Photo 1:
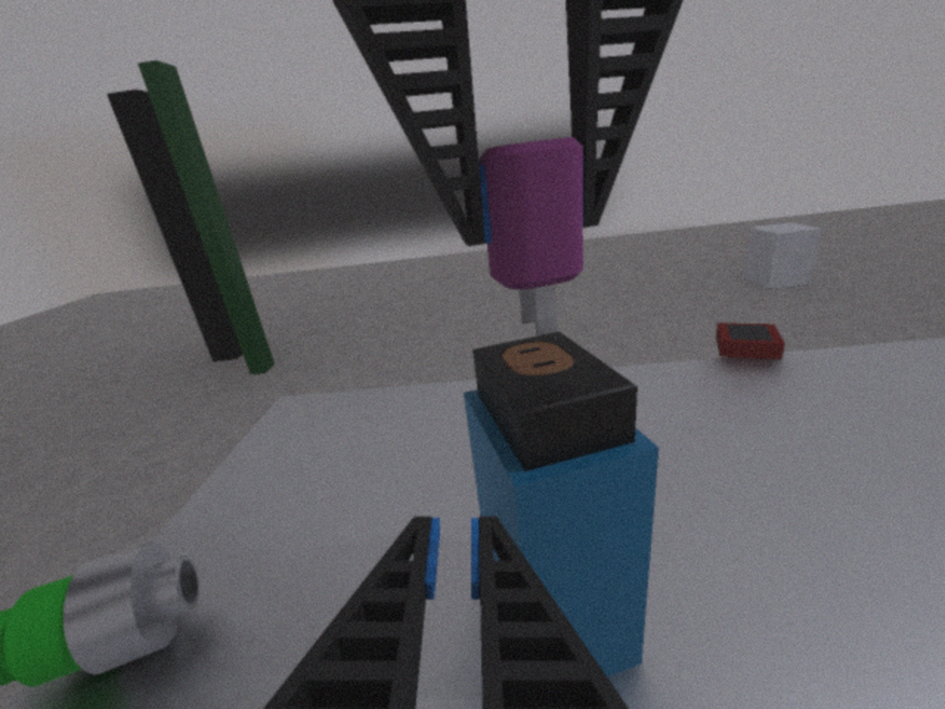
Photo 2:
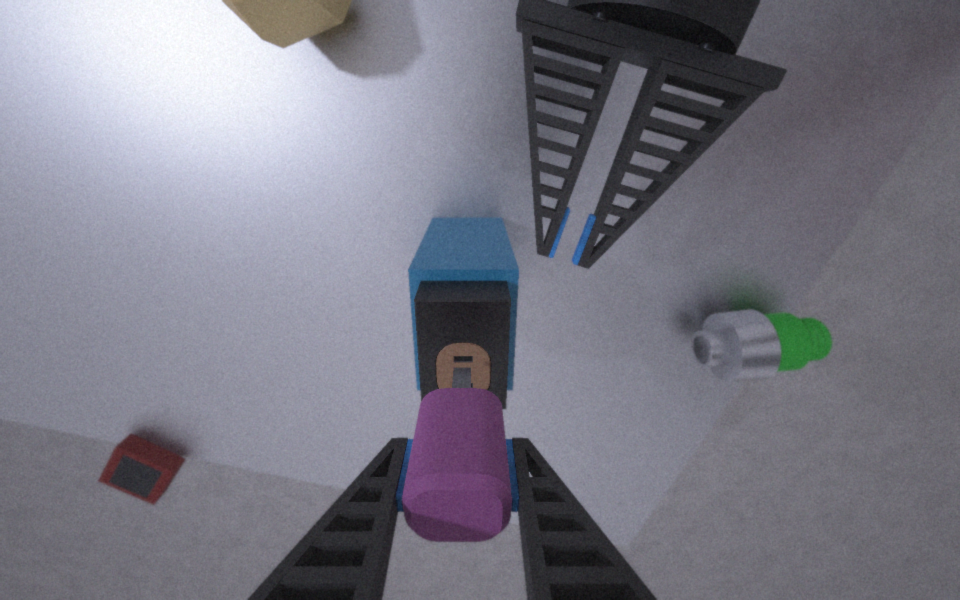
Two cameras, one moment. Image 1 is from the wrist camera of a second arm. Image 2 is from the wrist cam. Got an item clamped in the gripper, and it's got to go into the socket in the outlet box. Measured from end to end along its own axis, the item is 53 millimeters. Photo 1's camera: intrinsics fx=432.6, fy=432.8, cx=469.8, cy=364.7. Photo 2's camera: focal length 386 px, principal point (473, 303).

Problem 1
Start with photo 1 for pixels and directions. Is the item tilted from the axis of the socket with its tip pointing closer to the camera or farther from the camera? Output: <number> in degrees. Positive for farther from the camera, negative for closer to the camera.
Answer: 0

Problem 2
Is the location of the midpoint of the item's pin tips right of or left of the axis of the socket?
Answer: right

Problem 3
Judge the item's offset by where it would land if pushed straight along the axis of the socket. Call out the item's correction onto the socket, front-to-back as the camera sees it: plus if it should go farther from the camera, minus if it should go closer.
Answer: +3.0 mm

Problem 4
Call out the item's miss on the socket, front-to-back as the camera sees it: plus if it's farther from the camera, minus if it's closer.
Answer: -3.0 mm
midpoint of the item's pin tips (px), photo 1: (538, 327)
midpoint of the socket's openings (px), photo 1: (536, 357)
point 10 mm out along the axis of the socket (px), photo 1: (534, 329)
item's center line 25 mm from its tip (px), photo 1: (534, 249)
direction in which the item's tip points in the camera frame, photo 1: [0.11, 0.90, 0.41]
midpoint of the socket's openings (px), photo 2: (463, 372)
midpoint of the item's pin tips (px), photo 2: (462, 383)
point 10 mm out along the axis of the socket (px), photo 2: (462, 388)
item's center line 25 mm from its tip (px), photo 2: (460, 432)
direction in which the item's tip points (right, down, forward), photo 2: [0.00, -0.41, 0.91]
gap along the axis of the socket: 11.6 mm
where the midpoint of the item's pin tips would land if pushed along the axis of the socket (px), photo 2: (463, 365)
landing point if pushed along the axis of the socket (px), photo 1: (540, 360)

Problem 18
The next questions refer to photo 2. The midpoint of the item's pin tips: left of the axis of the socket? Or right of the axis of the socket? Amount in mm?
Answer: 0.1 mm left
